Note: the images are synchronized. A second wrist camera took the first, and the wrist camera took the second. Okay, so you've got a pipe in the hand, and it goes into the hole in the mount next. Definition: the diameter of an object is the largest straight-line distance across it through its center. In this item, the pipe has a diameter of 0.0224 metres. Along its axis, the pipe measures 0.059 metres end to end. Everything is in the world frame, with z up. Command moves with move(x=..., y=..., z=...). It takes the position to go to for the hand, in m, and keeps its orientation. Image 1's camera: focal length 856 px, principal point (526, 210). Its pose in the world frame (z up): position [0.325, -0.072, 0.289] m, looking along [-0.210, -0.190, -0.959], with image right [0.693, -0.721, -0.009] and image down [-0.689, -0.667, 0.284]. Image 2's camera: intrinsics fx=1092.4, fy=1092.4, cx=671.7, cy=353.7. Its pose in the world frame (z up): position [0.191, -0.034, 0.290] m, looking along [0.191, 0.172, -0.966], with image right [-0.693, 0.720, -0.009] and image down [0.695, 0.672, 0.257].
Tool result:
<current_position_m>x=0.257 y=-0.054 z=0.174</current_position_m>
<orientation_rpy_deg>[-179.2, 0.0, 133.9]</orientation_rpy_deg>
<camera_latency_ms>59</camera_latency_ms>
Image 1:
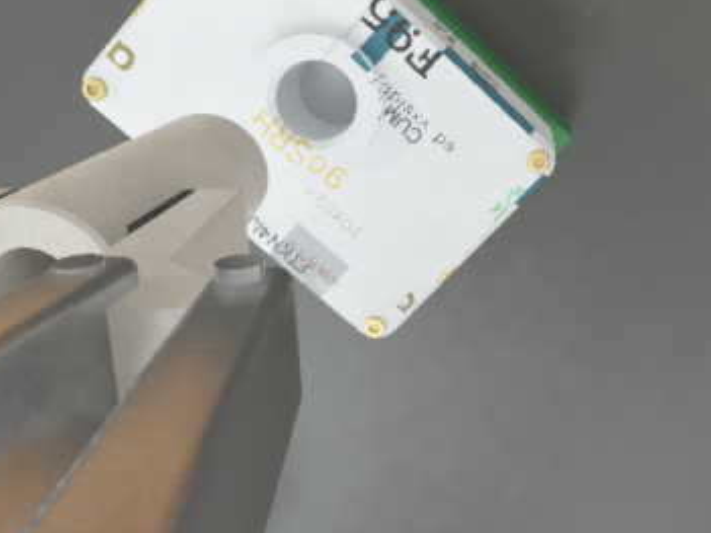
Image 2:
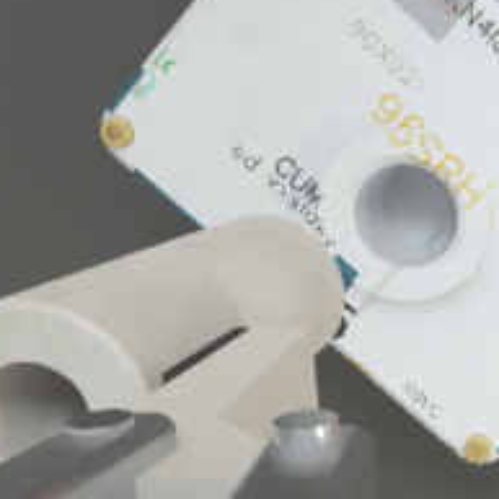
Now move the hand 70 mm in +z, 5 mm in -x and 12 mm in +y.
move(x=0.252, y=-0.042, z=0.244)

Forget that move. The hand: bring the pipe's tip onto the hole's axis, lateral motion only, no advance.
move(x=0.257, y=-0.054, z=0.174)

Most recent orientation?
[-179.2, 0.0, 133.9]
